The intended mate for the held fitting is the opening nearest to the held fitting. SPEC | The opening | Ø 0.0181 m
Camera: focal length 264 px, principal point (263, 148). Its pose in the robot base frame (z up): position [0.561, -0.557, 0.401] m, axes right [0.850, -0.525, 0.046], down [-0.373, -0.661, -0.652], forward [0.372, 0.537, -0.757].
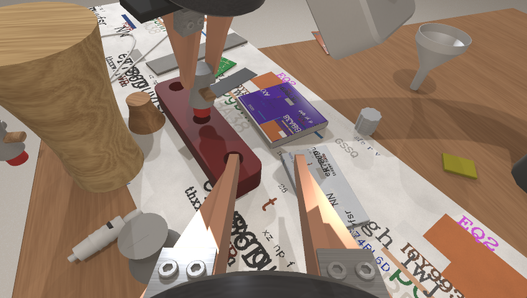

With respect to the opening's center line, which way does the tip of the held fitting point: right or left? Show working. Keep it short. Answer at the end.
Tip at (202, 112)
30 mm back along its center line: (200, 86)
If it were straight, that would be at (197, 87)
The difference has a component of 2.5 px right
At about 1.13 px/mm, that's 2.5 / 1.13 = 2.2 mm
Its top leans asin(2.2 / 30) = 4° that way, so its tip points left
So: Left
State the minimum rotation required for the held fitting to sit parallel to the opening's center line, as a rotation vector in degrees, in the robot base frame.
[2, -5, 0]
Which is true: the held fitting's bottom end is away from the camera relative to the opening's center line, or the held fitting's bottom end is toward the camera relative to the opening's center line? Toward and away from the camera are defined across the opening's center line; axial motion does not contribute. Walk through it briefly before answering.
Tip at (202, 112), opening at (201, 118)
Gap along the axis ≈ 10.8 mm
Pushed straight in, it lands at (203, 120)
Its miss has a component of 2.7 px toward the camera
Scale that way ≈ 0.66 px/mm
Offset = 2.7 / 0.66 = 4.1 mm
So: Toward
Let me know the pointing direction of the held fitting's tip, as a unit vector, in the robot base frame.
[-0.09, -0.03, -1.00]
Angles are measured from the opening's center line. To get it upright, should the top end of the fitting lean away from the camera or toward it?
toward
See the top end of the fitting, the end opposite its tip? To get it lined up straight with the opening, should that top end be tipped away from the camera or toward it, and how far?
Toward the camera, 3 degrees.
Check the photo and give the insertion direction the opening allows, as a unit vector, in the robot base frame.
[0.00, 0.00, -1.00]
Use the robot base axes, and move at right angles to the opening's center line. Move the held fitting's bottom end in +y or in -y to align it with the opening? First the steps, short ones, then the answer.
Move right ≈ -1.4 mm, along [0.96, -0.29, 0.00]
Move away from the camera ≈ 4.0 mm, along [0.29, 0.96, 0.00]
y: -1.4 × -0.29 + 4.0 × 0.96 = 4.2 mm
So: +y
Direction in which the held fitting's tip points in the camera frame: [-0.10, 0.70, 0.71]
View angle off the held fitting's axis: 52°
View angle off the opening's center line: 48°
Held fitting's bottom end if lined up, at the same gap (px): (200, 110)
